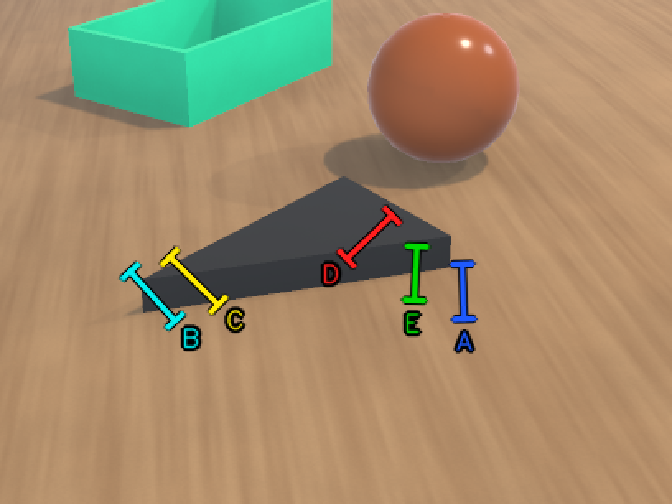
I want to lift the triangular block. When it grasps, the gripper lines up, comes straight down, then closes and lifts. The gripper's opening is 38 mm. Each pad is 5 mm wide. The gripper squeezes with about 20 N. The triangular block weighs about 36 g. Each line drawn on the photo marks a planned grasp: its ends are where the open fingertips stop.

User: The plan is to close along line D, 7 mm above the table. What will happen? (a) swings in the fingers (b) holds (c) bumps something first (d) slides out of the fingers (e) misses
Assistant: c
